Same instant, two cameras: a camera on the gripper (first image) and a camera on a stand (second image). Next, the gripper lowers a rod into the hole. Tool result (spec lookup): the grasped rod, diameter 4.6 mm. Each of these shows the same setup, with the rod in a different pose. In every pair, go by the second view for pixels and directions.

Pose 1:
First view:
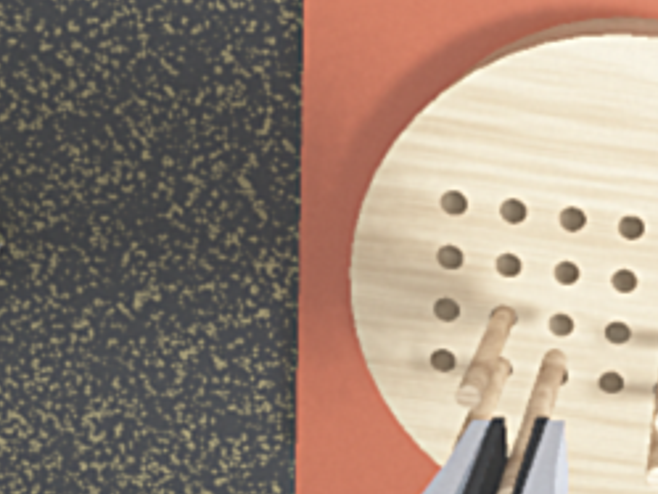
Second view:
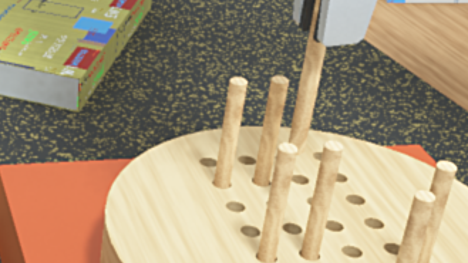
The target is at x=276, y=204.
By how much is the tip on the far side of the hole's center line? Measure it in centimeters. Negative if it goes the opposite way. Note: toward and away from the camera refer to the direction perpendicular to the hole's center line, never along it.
-0.04
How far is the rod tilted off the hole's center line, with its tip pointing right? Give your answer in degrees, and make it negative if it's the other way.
0.0
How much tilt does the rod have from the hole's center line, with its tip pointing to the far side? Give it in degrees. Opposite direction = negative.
0.0

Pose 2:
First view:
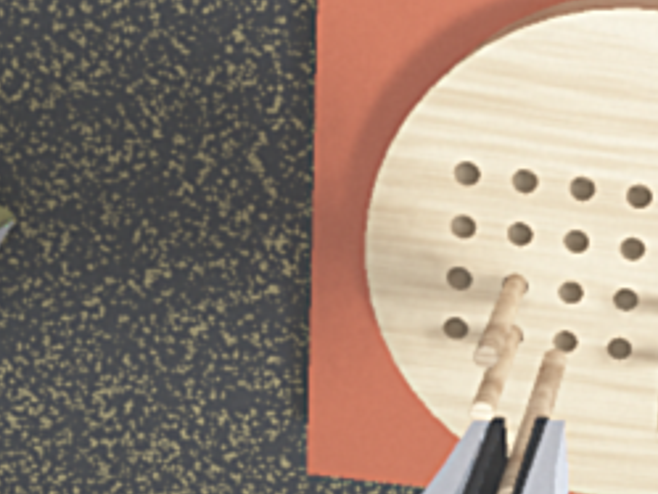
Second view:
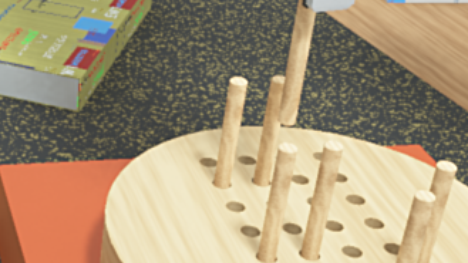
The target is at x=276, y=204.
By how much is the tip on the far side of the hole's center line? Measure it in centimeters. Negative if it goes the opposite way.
-0.11
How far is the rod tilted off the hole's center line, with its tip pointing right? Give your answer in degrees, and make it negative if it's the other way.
0.5
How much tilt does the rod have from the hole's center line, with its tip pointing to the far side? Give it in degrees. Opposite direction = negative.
-0.9

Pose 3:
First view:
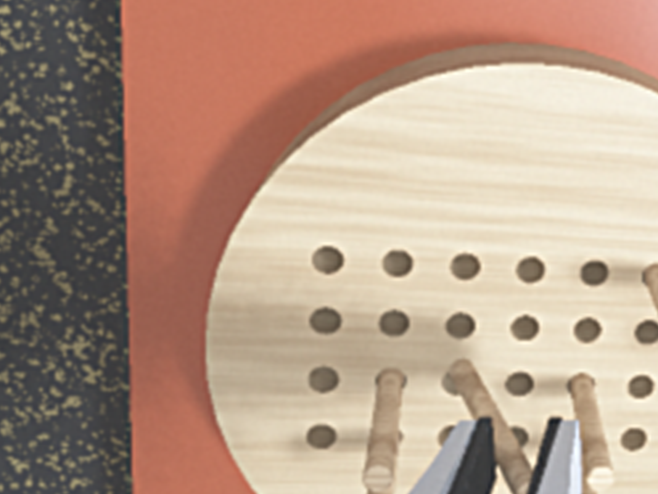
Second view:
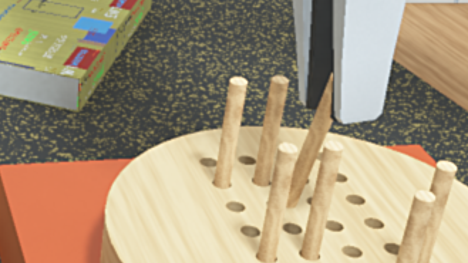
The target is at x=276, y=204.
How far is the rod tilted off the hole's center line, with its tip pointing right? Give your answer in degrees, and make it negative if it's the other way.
-7.9
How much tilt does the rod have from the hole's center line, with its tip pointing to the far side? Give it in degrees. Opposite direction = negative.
10.7

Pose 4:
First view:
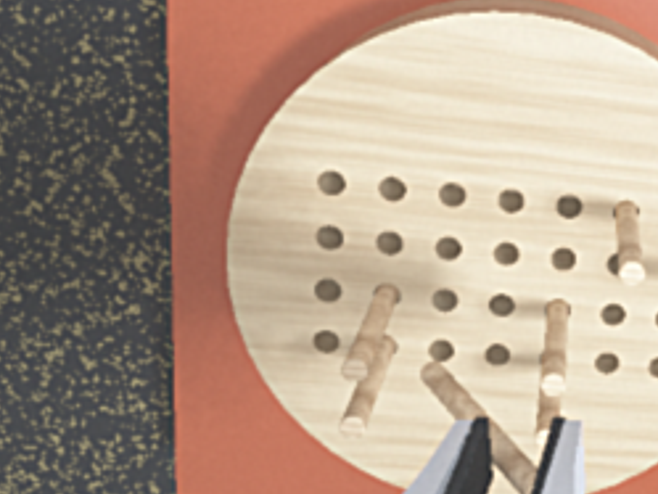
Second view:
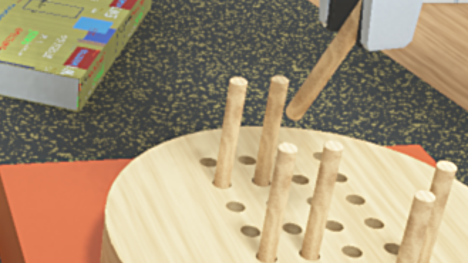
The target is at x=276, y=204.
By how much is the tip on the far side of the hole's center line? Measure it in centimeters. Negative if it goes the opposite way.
-0.15
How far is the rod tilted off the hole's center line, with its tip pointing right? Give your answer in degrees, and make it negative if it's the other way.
-15.3
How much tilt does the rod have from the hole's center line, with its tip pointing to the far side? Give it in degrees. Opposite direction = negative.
24.3

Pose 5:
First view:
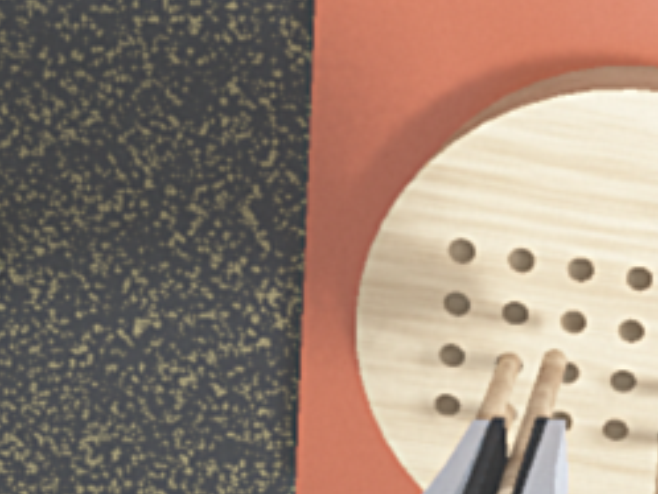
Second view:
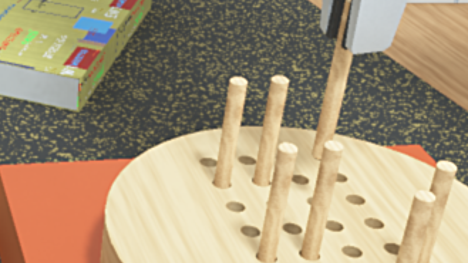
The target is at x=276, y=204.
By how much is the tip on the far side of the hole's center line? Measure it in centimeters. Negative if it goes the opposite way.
0.64
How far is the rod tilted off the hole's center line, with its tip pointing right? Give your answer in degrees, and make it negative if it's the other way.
-0.6
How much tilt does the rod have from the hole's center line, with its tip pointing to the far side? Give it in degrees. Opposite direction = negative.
-0.5

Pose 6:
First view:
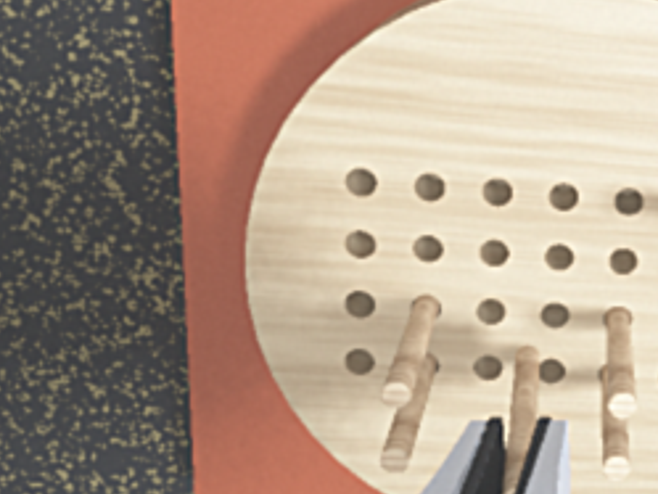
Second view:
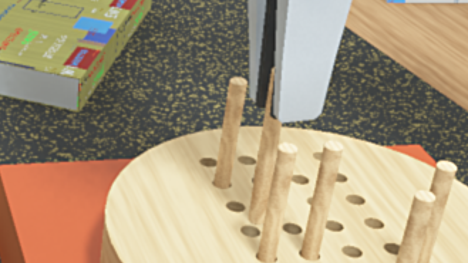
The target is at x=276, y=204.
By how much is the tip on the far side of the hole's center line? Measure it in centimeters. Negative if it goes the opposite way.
-1.03
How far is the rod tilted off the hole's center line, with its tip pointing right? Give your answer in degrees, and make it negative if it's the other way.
0.9
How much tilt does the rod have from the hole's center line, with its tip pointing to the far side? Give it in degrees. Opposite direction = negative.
1.7
